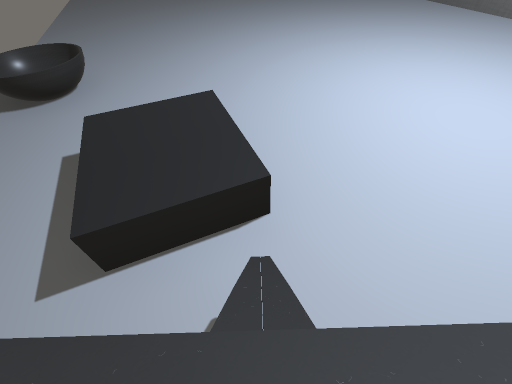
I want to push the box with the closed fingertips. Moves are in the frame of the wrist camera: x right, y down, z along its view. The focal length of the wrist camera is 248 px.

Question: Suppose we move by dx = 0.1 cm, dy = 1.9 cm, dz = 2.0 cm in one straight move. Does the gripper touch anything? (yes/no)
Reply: no
